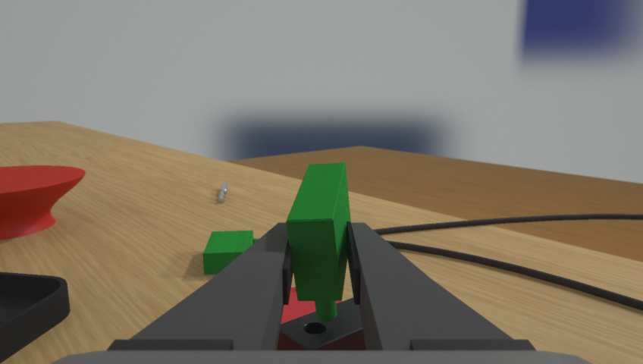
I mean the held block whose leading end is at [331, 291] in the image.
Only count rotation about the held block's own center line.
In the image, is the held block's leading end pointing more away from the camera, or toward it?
Away

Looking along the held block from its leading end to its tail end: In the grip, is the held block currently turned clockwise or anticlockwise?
Anticlockwise

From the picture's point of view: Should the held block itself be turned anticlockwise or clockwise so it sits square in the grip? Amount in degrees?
Anticlockwise, 7 degrees

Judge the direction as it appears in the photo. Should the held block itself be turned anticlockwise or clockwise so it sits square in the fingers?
Anticlockwise
